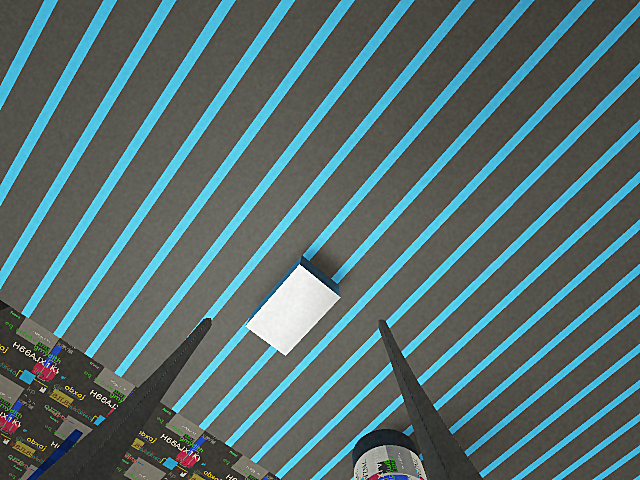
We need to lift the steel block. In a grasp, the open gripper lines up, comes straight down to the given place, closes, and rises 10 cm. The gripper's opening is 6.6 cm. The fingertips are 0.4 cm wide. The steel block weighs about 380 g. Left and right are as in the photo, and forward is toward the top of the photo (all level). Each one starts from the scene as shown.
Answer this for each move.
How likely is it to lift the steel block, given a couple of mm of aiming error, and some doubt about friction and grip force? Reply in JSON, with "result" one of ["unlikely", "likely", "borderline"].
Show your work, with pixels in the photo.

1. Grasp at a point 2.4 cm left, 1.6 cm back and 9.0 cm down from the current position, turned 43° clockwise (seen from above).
Open fingertips: (238, 247) and (307, 306)
Their height above the table: 1.0 cm
Way in: a finger hits the steel block at (305, 316).
Answer: {"result": "unlikely"}

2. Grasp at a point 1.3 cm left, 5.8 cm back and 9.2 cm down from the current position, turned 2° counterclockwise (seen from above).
Open fingertips: (247, 329) and (333, 327)
Their height above the table: 0.8 cm
Way in: clear.
The fingers overlap it by 1.5 cm from their tips.
They meet a corner or a slope.
That's too steep for friction to hold.
Answer: {"result": "unlikely"}

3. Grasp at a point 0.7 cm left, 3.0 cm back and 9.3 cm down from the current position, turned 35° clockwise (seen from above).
Open fingertips: (260, 269) and (333, 318)
Their height above the table: 0.7 cm
Way in: clear.
The fingers overlap it by 1.6 cm from their tips.
Width at the pads: 3.6 cm
Once gripped, the pads press on it head-on.
Weight: about 380 g
Center of mass: (293, 304), 0.6 cm horizontally from the middle of where it's gripped
The pads can hold that.
Answer: {"result": "likely"}
